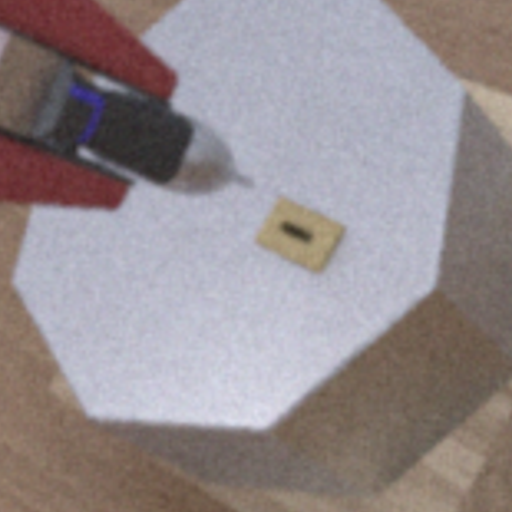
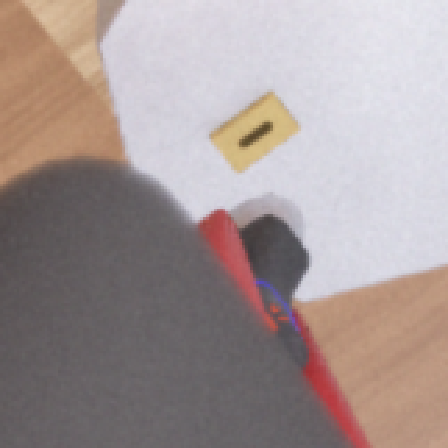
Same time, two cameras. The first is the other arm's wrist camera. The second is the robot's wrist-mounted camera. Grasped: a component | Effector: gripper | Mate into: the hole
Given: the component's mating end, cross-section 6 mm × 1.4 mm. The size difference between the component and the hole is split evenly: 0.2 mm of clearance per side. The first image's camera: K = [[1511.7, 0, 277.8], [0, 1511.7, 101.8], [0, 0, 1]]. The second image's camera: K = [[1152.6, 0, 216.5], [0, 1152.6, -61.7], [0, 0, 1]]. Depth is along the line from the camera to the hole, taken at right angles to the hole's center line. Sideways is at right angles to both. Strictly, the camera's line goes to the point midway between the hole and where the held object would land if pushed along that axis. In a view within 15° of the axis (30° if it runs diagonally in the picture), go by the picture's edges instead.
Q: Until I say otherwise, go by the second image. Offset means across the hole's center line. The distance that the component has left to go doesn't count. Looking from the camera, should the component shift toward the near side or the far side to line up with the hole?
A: Near side
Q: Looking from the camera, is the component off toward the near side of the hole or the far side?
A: Far side
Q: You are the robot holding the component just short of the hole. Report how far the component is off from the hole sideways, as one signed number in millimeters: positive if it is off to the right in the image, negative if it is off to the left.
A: -3 mm
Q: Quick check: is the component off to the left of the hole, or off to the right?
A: It's off to the left.
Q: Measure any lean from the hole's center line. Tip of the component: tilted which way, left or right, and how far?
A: 8° to the right
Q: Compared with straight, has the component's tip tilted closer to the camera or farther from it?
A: Farther from the camera.
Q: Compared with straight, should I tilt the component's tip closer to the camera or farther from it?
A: Closer to the camera.
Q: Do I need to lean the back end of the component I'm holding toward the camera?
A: No.
